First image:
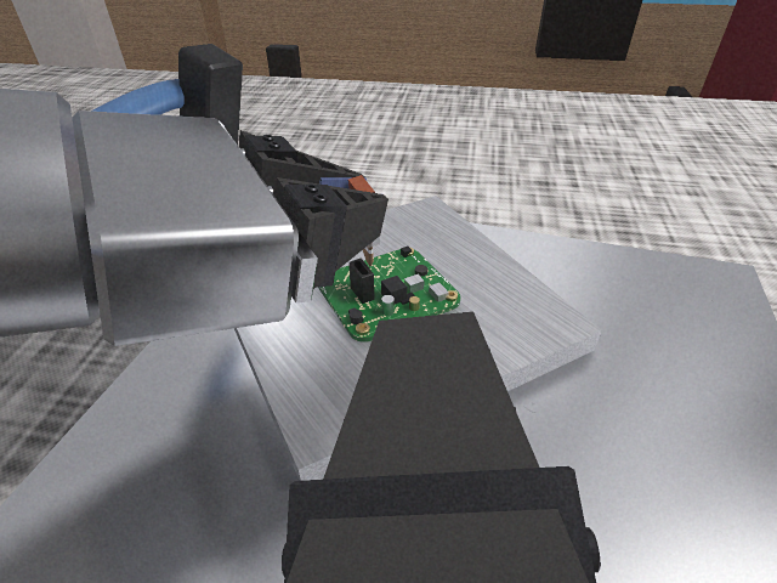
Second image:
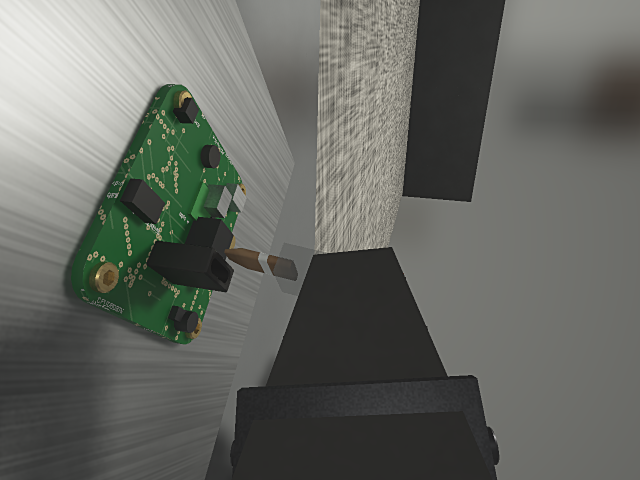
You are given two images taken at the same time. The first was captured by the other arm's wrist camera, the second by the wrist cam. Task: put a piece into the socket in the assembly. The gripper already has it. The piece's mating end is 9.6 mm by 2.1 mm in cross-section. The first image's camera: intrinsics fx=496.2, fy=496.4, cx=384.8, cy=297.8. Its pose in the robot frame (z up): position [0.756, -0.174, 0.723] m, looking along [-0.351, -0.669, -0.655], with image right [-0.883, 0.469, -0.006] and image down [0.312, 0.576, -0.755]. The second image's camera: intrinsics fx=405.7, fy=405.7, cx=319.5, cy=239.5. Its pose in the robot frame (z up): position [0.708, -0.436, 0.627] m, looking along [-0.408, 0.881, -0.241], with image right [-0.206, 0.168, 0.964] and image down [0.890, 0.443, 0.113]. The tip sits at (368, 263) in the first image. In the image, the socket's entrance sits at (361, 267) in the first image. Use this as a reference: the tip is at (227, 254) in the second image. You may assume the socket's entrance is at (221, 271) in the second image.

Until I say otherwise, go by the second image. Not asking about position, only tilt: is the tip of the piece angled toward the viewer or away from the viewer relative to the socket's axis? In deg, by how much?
toward, 2.1°

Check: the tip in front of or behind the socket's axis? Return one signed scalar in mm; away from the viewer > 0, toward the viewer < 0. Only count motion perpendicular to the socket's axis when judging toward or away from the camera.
1

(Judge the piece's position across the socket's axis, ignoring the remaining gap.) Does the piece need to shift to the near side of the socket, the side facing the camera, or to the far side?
near

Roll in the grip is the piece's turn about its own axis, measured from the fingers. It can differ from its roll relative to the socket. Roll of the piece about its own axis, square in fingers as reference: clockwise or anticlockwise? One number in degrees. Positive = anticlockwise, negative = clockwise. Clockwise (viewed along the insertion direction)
-3.0

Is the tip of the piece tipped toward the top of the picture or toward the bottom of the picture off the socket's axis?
up

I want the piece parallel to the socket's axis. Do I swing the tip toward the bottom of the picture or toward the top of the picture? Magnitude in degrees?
down, 5.9°
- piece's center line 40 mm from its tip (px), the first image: (362, 193)
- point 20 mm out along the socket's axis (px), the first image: (359, 232)
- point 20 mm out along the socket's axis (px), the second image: (296, 282)
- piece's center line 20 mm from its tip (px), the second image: (301, 272)
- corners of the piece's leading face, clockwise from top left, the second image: (225, 248), (231, 256), (229, 260), (224, 252)
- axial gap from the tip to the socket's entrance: 1 mm
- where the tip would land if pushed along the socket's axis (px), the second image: (225, 254)
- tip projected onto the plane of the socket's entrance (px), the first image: (368, 264)

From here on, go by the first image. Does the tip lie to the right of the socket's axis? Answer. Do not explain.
yes
